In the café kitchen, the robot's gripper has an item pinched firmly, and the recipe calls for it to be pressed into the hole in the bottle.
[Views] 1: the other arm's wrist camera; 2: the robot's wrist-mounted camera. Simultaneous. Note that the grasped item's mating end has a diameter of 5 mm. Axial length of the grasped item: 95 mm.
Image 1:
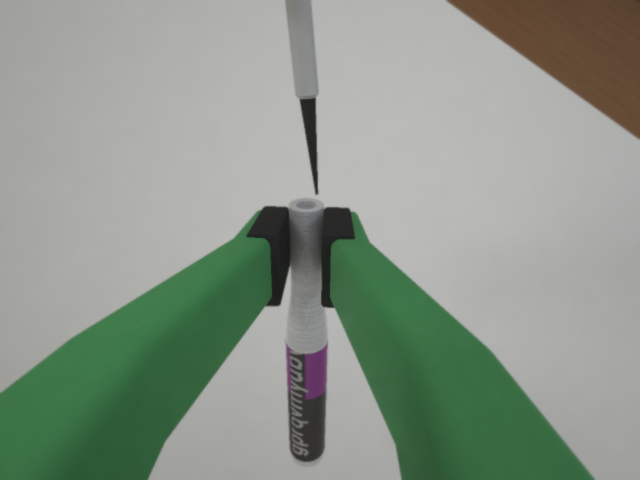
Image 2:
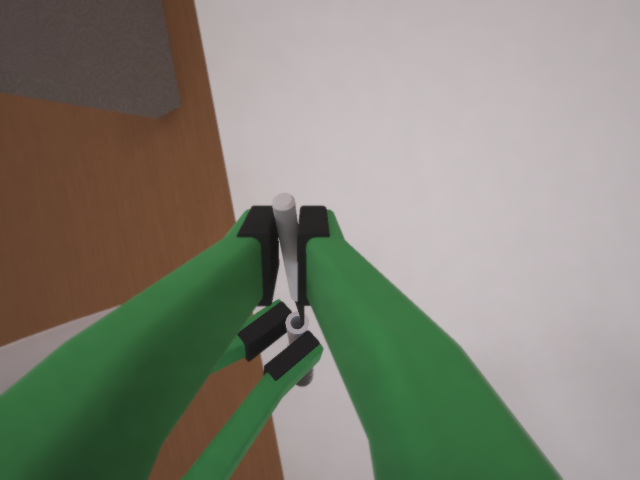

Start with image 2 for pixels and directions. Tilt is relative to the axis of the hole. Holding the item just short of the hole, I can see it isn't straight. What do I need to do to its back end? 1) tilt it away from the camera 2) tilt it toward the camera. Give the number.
2
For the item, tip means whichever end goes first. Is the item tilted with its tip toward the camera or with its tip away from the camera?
It's tilted 5° with its tip toward the camera.
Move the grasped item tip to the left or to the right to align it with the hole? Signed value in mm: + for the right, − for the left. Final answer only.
-3.0
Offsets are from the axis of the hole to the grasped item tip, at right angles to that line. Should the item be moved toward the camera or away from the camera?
away from the camera
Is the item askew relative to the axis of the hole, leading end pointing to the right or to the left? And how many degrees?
2° right
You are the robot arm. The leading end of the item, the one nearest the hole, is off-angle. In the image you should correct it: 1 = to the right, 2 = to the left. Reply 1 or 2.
2
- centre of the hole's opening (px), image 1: (306, 204)
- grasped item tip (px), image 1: (316, 194)
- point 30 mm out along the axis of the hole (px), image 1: (305, 114)
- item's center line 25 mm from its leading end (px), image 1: (309, 118)
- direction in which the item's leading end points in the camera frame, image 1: [0.09, 0.89, 0.45]
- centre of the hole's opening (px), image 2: (297, 322)
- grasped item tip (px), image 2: (303, 324)
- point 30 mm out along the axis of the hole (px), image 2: (295, 300)
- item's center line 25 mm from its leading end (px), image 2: (299, 301)
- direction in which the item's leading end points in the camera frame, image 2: [0.03, 0.57, 0.82]
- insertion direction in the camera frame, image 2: [-0.02, 0.50, 0.87]
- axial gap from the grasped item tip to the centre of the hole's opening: 3.5 mm
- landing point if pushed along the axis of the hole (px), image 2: (303, 326)
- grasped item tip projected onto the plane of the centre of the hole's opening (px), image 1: (316, 203)
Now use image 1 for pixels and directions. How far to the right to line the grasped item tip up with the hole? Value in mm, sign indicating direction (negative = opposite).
-3.6
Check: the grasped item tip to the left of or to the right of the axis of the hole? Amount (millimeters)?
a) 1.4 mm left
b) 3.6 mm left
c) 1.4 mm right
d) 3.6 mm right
d
